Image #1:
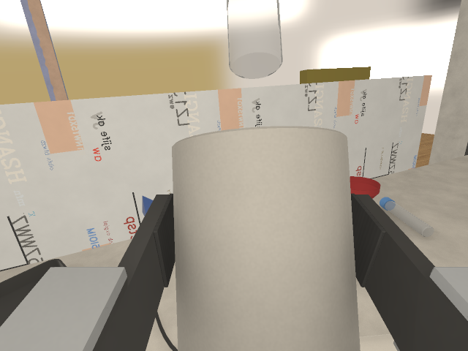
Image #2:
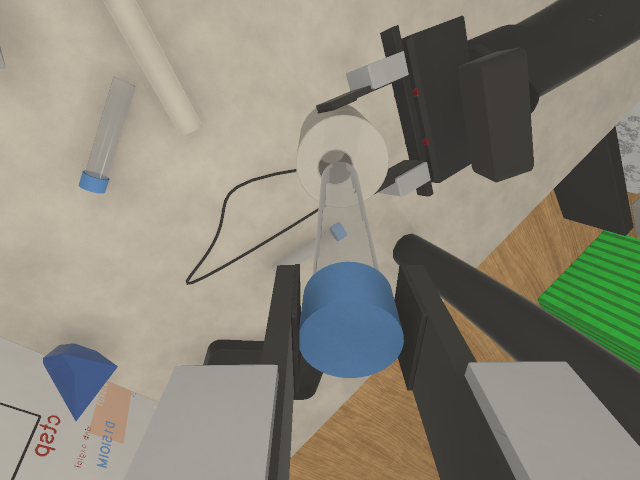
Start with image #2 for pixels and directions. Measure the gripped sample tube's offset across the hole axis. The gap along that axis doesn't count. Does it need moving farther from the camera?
Yes.
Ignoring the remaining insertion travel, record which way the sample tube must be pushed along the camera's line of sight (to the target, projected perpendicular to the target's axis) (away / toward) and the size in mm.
Away, 1.8 mm
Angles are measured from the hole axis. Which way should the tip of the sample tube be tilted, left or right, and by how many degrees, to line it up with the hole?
Left, 3 degrees
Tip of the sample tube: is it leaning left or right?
Right.
